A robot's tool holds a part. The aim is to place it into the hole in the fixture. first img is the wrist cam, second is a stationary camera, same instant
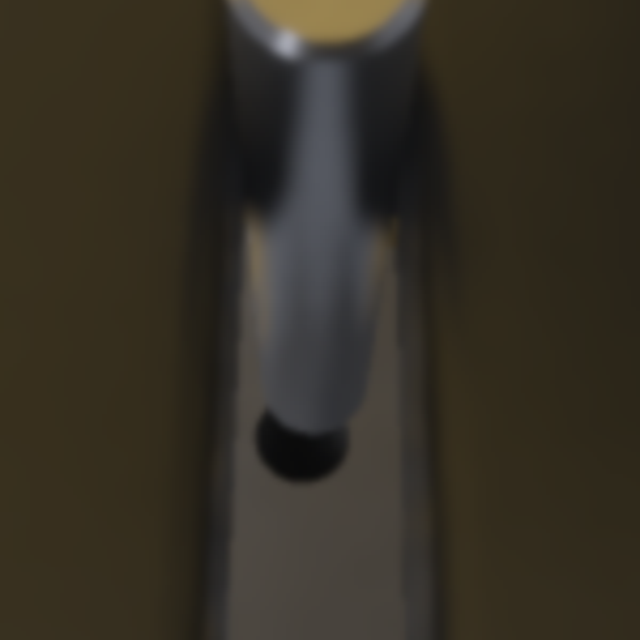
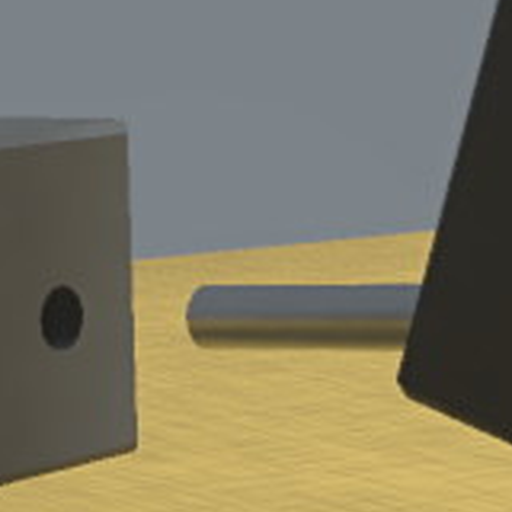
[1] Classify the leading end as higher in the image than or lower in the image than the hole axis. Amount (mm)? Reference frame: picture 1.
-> lower, 0.9 mm
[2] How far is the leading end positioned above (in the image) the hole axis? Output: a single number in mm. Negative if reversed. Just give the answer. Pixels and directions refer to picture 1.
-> -0.9
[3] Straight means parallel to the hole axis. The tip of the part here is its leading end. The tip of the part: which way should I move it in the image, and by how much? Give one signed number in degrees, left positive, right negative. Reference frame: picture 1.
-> 2°
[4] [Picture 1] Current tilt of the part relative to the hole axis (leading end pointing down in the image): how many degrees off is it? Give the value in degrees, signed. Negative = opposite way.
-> -3
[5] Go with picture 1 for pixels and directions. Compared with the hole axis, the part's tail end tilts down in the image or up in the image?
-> down
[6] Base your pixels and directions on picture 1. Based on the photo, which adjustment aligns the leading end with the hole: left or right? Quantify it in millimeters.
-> 0.0 mm
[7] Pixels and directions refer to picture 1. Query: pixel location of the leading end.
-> [314, 383]
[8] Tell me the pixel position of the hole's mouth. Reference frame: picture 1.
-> [302, 438]
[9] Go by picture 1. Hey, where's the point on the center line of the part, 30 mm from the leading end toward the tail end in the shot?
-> [321, 141]
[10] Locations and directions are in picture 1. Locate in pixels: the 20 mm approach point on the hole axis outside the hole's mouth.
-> [322, 318]
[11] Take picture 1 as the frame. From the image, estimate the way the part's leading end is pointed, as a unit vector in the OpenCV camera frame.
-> [0.00, 0.48, 0.88]
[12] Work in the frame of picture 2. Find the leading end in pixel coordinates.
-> [202, 317]
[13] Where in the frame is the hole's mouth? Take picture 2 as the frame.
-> [61, 318]
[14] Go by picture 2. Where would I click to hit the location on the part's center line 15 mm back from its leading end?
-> [376, 317]
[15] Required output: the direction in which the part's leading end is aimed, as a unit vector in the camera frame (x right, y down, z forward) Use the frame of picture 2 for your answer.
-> [-0.82, -0.02, 0.58]
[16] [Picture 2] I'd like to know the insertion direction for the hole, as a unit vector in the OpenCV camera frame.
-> [-0.79, -0.07, 0.60]
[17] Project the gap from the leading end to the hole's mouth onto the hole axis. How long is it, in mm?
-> 13.4 mm
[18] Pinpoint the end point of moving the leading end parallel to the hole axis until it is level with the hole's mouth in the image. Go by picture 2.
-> [61, 306]
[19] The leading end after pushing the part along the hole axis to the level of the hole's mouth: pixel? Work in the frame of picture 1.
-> [301, 454]
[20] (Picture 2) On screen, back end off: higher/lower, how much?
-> Higher, 3°
